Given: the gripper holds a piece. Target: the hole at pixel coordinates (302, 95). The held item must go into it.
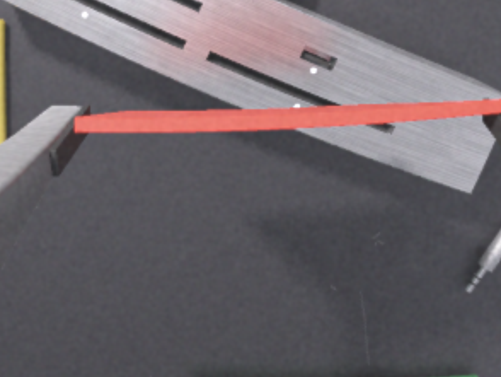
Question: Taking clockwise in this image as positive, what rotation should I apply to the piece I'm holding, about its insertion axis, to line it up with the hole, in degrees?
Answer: +25°
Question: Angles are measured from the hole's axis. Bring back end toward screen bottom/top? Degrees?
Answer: Toward screen bottom, 12°
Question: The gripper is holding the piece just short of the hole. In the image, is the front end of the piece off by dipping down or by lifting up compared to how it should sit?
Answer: down
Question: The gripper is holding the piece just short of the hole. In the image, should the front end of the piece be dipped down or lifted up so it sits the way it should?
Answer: up
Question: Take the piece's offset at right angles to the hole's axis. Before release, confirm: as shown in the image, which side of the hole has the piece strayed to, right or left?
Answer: Left
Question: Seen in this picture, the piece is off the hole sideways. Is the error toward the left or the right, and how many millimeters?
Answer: Toward the left, 21 mm
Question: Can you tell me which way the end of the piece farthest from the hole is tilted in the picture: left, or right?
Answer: Right
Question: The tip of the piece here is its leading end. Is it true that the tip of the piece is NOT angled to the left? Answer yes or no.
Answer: no
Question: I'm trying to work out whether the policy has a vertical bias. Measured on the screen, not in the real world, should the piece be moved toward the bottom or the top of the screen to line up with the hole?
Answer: Bottom
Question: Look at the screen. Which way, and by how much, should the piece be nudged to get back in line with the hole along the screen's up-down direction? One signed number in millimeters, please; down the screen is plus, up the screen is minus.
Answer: +3 mm
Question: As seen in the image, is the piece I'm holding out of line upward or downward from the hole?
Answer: upward
